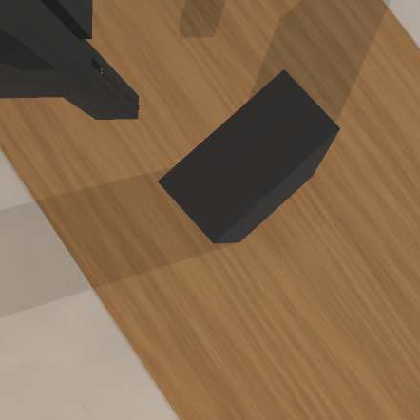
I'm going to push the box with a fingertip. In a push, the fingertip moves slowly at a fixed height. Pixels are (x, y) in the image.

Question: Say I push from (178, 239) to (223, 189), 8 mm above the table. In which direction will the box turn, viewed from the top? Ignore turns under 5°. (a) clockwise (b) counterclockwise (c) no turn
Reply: a
